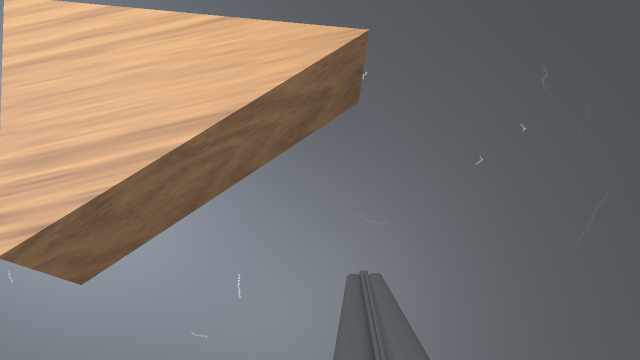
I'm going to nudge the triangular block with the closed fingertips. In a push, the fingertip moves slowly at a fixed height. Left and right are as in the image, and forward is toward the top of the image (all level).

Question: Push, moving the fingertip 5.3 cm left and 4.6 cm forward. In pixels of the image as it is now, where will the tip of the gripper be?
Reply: (163, 124)

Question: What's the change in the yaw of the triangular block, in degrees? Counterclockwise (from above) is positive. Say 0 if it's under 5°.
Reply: 0

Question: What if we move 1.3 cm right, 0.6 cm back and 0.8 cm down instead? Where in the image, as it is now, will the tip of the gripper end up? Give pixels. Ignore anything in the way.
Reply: (413, 323)

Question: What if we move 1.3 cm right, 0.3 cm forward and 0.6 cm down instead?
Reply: (414, 284)

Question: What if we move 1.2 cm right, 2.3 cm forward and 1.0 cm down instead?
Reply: (398, 215)

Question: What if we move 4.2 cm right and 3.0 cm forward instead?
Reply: (520, 175)
